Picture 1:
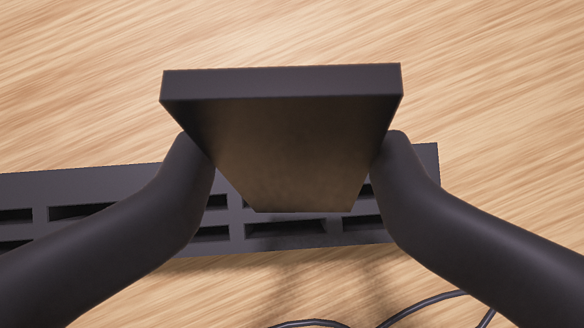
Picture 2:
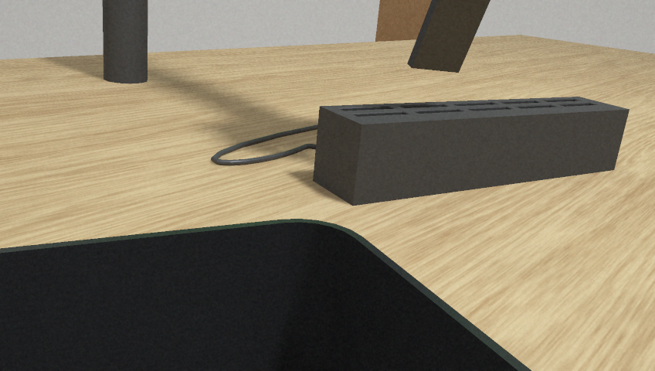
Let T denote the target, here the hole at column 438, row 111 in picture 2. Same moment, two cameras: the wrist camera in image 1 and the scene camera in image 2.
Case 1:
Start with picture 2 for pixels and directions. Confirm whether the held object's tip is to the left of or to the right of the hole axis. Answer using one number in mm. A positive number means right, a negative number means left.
-6.9

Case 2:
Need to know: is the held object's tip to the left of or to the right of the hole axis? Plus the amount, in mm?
Left, 6.9 mm

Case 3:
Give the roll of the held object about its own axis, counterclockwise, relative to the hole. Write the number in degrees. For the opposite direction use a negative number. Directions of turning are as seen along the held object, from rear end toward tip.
-4

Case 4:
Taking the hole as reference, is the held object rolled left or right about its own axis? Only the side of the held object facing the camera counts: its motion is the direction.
Left

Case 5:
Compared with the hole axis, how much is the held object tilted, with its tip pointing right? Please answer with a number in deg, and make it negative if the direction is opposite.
-14

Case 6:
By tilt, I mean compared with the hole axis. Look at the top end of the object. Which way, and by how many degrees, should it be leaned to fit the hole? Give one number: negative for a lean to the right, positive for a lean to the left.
+14°

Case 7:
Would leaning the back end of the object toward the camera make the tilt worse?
Yes

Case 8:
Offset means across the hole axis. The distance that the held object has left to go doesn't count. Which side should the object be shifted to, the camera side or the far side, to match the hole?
The far side, 3.8 mm.

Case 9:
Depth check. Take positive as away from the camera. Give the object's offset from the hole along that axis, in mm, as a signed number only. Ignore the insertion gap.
-3.8
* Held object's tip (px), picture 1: (302, 205)
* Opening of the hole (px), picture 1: (283, 197)
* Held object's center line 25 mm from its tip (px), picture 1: (299, 188)
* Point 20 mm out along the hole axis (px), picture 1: (282, 201)
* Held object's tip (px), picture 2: (433, 68)
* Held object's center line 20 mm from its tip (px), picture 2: (446, 36)
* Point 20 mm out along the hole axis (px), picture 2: (443, 77)
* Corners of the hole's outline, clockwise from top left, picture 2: (412, 110), (457, 108), (464, 111), (419, 113)
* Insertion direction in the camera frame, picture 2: [-0.09, 0.94, 0.33]
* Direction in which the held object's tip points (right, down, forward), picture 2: [-0.28, 0.80, 0.52]
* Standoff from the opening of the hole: 25.3 mm
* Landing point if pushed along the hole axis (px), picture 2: (427, 110)
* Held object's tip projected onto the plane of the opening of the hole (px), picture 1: (300, 200)

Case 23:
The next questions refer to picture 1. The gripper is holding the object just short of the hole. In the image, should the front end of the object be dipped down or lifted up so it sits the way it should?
up

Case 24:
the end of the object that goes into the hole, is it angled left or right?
right
